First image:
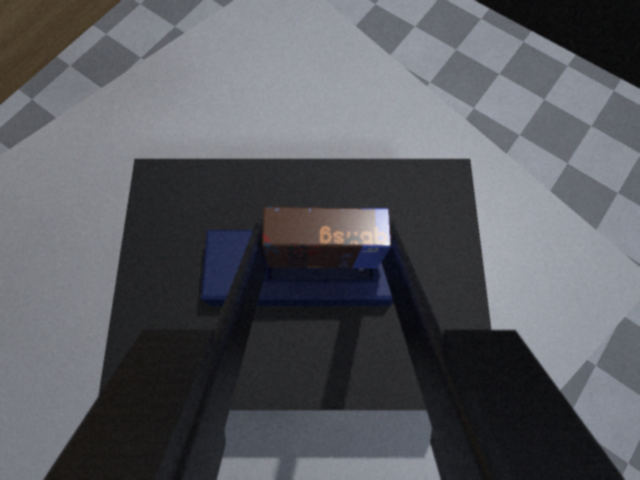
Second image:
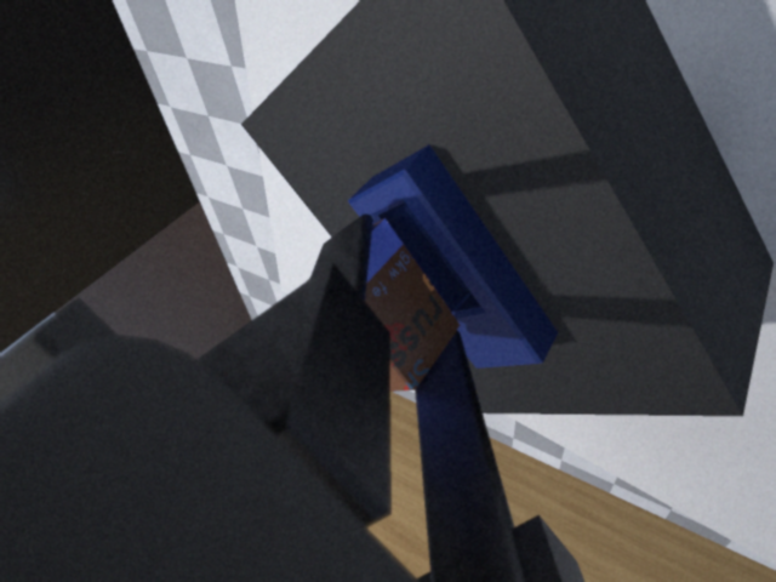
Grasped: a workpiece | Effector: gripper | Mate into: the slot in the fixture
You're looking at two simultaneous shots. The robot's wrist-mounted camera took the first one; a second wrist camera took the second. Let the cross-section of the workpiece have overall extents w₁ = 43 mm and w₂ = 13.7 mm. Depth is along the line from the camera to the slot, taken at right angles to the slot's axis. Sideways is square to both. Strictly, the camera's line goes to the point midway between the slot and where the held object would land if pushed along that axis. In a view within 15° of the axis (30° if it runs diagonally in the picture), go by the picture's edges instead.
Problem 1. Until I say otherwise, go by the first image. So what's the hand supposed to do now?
Swing the workpiece's tail end 2.2° to the left, pivoting on its leading end. Move the workpiece 0.9 mm to the left and 2.0 mm nearer to the camera. Then push it straight in.
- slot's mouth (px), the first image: (320, 261)
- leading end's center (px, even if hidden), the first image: (322, 251)
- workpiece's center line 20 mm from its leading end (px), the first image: (325, 236)
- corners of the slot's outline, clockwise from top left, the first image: (268, 244), (372, 244), (373, 278), (267, 278)
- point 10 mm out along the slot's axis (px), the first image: (320, 254)
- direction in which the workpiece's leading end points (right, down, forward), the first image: [-0.04, 0.30, 0.95]
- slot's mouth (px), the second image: (427, 264)
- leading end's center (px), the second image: (410, 277)
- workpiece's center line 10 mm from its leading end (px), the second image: (394, 296)
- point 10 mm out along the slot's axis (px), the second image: (412, 283)
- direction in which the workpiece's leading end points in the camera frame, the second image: [0.54, -0.61, 0.58]
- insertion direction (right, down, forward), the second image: [0.53, -0.64, 0.56]
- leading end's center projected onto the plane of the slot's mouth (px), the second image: (421, 263)
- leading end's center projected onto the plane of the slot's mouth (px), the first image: (322, 256)
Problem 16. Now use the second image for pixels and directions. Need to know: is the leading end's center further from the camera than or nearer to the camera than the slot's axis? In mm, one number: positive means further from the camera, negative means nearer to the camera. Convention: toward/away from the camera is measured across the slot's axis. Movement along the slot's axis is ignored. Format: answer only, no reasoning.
1.5
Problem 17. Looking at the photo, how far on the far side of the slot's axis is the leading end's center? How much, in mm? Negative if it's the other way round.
1.5
